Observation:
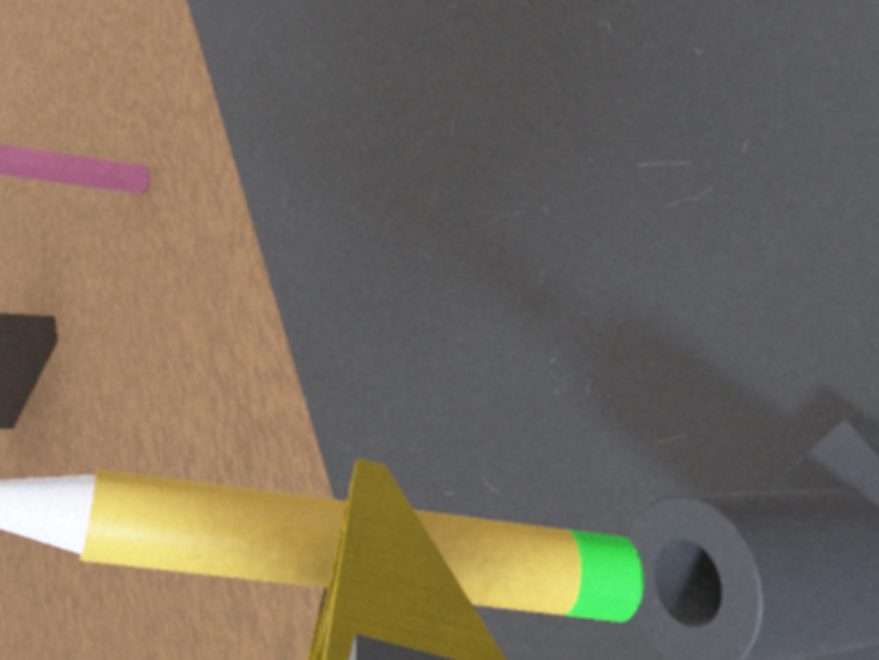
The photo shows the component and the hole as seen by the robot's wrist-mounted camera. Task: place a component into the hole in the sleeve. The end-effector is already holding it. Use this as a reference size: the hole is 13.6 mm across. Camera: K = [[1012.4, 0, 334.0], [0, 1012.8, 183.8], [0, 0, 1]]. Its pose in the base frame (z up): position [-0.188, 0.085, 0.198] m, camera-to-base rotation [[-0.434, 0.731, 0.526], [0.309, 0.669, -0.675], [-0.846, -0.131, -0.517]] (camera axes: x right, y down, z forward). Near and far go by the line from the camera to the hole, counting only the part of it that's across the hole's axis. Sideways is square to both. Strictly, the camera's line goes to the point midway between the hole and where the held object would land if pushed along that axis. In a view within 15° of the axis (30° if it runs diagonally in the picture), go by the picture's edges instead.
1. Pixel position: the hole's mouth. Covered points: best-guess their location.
(687, 582)
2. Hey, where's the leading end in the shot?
(626, 579)
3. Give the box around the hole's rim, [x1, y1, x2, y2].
[654, 539, 722, 627]
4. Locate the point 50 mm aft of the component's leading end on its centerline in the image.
(324, 542)
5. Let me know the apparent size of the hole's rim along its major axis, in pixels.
91 px
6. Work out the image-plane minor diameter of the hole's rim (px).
64 px
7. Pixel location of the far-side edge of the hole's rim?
(655, 585)
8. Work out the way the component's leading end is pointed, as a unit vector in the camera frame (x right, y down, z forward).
[0.97, 0.18, 0.18]
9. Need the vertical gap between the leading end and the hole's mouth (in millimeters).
12 mm
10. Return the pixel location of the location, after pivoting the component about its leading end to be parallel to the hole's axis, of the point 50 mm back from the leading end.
(367, 605)
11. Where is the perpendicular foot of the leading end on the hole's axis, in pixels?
(636, 588)
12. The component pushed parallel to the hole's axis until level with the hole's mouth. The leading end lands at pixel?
(676, 573)
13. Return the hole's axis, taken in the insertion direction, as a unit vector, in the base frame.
[0.00, 0.00, -1.00]
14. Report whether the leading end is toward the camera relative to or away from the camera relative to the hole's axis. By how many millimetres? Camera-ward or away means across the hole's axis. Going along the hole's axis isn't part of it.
away, 2 mm
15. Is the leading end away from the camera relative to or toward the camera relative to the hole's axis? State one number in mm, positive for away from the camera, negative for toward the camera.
2
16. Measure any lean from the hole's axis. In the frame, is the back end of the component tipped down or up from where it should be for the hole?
up
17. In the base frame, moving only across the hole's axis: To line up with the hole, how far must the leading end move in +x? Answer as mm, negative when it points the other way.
-1
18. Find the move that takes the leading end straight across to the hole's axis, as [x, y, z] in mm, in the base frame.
[-1.0, 2.1, 0.0]
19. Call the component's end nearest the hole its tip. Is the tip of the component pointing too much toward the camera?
Yes
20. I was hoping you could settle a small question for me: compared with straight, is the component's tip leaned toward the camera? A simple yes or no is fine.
Yes
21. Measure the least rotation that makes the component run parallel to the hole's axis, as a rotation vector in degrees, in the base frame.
[-17, -11, 0]
